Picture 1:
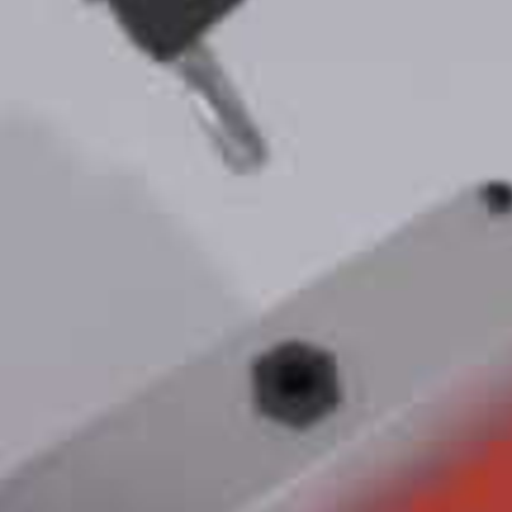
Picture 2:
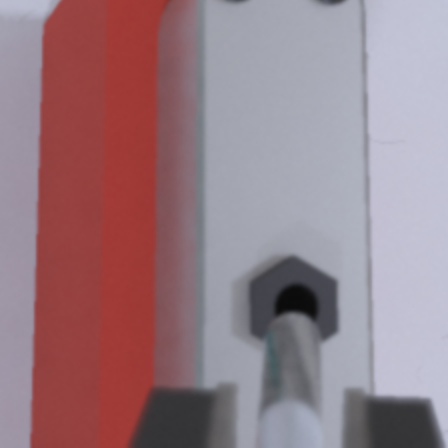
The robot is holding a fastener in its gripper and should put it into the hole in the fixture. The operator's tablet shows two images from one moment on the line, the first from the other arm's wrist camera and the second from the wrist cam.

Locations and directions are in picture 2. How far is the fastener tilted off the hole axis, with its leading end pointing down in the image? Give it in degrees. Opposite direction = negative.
-16

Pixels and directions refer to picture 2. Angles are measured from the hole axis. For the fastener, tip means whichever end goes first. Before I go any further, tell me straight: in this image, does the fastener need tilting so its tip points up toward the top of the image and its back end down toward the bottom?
No

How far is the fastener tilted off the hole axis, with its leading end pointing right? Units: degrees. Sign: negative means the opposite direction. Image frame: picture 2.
15

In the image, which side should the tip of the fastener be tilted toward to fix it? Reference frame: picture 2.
Left

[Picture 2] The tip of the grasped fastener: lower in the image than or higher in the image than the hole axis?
lower

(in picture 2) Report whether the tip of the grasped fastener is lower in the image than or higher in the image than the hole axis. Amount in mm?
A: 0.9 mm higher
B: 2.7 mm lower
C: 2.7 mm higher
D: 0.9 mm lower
D

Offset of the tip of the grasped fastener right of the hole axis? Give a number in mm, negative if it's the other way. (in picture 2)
-11.2

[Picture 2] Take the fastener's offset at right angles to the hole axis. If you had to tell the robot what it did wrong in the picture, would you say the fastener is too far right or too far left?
I'd say it's too far left.
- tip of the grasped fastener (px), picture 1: [248, 158]
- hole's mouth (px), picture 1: [296, 378]
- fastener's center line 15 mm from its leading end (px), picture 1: [203, 84]
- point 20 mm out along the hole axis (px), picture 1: [302, 302]
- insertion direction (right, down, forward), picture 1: [-0.08, 0.53, 0.85]
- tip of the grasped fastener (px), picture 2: [292, 340]
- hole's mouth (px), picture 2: [296, 307]
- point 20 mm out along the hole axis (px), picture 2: [339, 317]
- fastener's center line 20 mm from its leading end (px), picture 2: [289, 421]
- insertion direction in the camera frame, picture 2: [-0.27, 0.23, 0.94]
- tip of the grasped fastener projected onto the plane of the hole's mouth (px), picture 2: [215, 315]
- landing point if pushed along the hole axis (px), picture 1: [243, 326]
